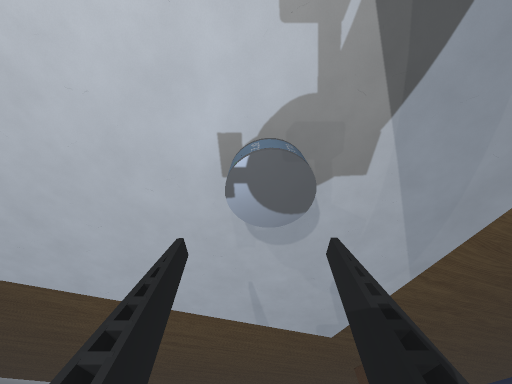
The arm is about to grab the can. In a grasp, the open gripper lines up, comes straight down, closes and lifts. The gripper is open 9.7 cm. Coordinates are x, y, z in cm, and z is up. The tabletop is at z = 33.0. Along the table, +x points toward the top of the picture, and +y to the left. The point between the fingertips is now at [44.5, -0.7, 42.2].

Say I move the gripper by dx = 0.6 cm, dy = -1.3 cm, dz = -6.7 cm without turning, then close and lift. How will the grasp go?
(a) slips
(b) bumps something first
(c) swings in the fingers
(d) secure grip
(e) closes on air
d

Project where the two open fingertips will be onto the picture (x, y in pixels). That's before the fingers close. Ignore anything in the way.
[220, 188] and [319, 187]

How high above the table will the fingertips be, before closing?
2.5 cm

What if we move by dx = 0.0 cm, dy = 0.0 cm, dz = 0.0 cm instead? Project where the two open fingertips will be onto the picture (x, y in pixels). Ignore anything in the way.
[186, 246] and [328, 246]

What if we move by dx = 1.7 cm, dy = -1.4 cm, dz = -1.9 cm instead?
[209, 210] and [344, 209]
